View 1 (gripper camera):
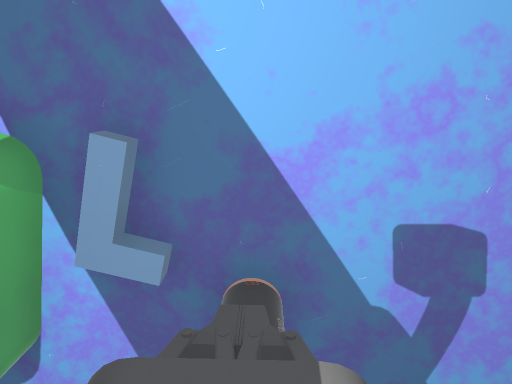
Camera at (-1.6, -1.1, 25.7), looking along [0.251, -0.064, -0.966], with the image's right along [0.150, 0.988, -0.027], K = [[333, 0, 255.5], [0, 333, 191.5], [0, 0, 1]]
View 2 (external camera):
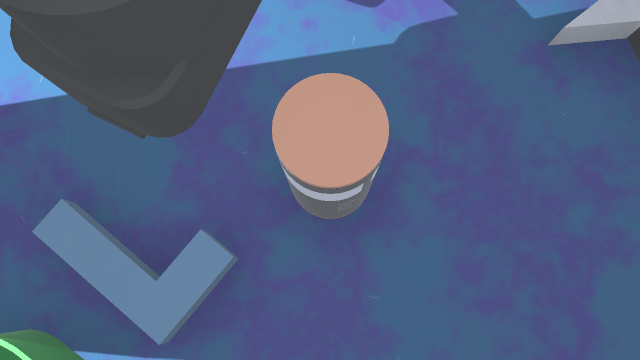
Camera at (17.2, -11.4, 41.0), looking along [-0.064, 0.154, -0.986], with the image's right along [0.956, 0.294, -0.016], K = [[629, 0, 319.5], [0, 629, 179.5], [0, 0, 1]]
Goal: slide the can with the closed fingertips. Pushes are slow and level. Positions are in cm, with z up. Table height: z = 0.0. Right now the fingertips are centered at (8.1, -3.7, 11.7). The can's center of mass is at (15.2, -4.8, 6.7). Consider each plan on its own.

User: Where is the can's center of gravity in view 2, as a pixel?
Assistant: (330, 158)

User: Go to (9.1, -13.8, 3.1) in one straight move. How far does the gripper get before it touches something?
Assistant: All the way

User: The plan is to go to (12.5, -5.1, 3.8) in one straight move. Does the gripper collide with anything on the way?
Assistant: Yes

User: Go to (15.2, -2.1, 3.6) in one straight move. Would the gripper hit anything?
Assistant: Yes
